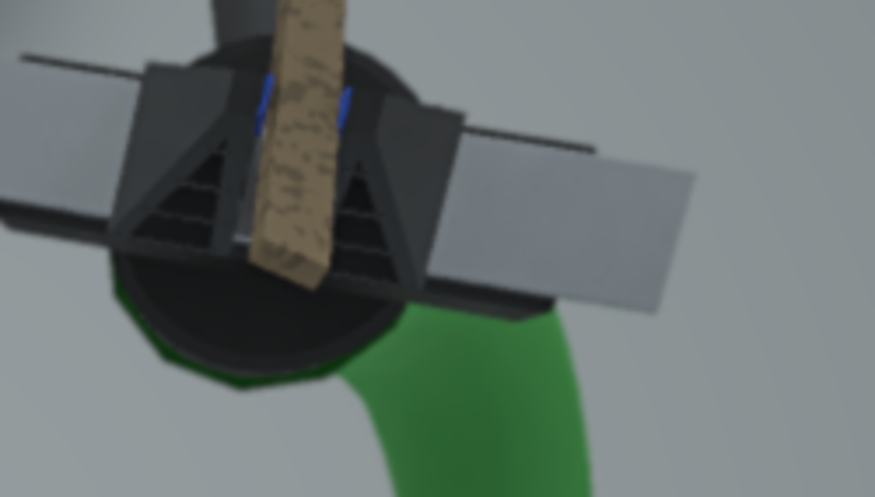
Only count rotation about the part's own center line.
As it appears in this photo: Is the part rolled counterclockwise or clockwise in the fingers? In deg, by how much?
18° clockwise
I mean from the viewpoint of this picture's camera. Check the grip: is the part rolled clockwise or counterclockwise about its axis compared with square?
Clockwise
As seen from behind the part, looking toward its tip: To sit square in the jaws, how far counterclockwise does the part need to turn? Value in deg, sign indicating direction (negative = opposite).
-18
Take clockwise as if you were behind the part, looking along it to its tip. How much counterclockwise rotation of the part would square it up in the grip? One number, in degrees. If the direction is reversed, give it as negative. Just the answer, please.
-18
